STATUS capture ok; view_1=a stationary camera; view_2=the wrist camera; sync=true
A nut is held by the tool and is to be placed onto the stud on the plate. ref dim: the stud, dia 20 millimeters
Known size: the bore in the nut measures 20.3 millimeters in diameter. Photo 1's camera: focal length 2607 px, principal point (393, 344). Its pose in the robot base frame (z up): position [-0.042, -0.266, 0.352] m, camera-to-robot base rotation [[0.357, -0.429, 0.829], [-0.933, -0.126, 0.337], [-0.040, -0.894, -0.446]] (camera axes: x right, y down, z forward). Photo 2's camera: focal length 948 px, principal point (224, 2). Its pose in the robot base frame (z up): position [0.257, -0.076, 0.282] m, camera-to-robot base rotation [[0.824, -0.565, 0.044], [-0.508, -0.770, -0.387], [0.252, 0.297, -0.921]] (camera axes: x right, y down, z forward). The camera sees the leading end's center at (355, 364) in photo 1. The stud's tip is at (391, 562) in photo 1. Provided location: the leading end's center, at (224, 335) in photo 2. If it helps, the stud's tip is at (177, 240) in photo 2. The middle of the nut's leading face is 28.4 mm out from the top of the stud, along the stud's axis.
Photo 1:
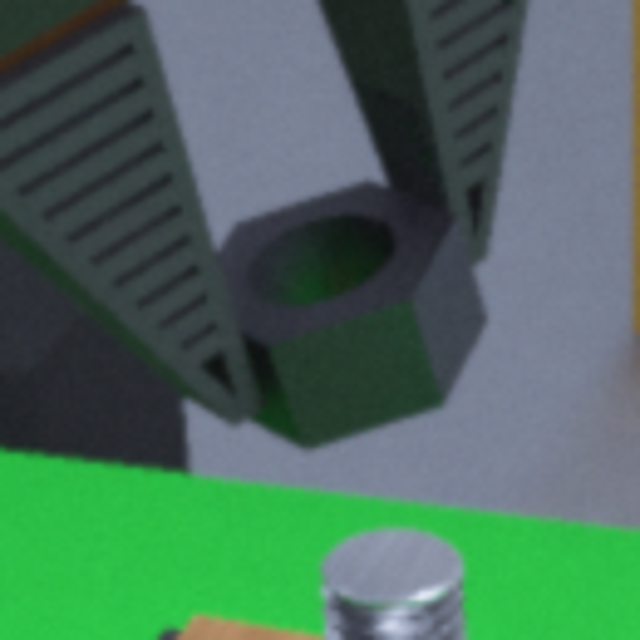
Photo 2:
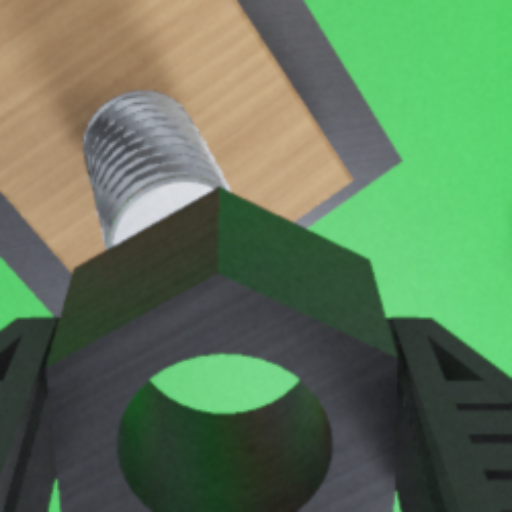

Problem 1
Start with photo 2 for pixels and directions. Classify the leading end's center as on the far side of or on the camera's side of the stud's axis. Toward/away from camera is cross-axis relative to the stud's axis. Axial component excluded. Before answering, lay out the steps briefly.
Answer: Photo 2: leading end at (224, 335), stud at (177, 240)
Photo 1: leading end at (355, 364), stud at (391, 562)
Let g be the gap along the axis, d the offset away from photo 2's camera, and s the offset to the right in photo 2
s ≈ 1.0 mm
In photo 2 it looks 11.5 mm out along the axis: 0.55 g + 0.83 d - 0.01 s = 11.5
In photo 1 it looks 26.2 mm out along the axis: 0.85 g - 0.31 d + 0.42 s = 26.2
Solving: g = 28.5 mm, d = -5.0 mm
So: Camera's side
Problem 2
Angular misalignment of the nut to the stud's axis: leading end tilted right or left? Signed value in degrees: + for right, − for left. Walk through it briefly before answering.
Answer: Leading end at (224, 335)
10 mm back along its center line: (224, 397)
If it were straight, that would be at (249, 397)
The difference has a component of 23.1 px left
At about 10.02 px/mm, that's 23.1 / 10.02 = 2.3 mm
Its rear end leans asin(2.3 / 10) = 13° that way, so its leading end points right
So: 13
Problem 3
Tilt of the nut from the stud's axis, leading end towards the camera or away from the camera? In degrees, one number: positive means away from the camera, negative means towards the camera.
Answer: 6
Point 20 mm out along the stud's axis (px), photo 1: (385, 433)
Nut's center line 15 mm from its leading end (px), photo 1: (324, 271)
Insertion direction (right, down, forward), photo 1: [0.04, 0.89, 0.45]
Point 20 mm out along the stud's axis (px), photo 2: (212, 327)
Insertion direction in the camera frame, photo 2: [-0.25, -0.30, 0.92]
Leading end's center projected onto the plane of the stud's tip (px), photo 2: (172, 208)
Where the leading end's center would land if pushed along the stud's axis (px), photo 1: (365, 549)
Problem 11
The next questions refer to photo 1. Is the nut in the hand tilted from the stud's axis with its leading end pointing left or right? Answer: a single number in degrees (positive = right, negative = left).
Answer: 13
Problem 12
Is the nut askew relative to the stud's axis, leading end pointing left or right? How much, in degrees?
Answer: Right, 13°
